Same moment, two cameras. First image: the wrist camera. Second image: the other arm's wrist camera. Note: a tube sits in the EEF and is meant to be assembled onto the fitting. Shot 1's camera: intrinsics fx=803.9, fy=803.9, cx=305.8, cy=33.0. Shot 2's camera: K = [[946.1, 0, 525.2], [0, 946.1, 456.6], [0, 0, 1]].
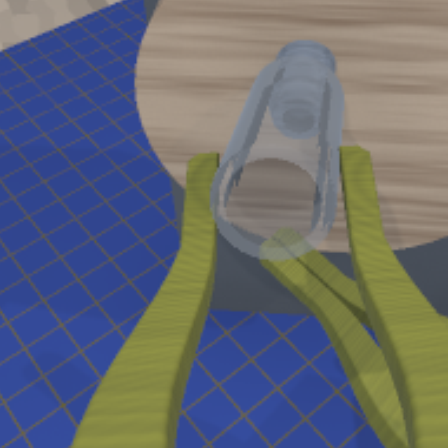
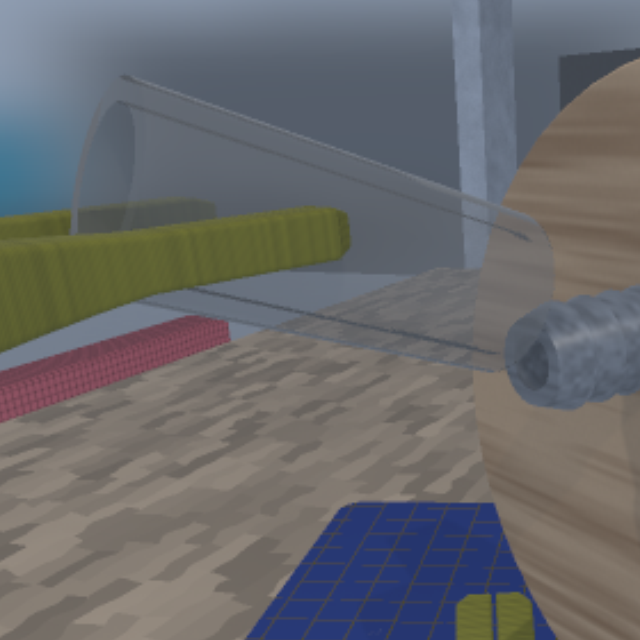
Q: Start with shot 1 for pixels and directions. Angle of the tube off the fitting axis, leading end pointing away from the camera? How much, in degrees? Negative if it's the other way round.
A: 20
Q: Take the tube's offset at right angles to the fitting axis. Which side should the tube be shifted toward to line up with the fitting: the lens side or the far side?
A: the far side
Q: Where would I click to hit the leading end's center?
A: [297, 99]
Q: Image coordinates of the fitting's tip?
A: [298, 120]
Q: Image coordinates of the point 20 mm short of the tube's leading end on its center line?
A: [287, 140]
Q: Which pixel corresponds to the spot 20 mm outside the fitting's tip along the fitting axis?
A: [288, 193]
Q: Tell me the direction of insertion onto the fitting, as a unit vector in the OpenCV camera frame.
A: [0.08, -0.57, 0.82]
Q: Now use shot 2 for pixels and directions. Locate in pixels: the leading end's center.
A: [501, 293]
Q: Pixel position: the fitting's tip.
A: [530, 362]
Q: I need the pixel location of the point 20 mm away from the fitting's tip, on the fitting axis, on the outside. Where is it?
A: [380, 396]
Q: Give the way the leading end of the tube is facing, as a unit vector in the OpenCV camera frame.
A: [0.75, 0.09, 0.66]
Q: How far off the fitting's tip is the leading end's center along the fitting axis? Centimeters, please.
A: 0.40 cm
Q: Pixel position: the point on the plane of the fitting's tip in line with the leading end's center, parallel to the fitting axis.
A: [530, 288]
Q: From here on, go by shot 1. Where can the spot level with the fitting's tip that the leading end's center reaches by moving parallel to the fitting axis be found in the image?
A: [299, 86]
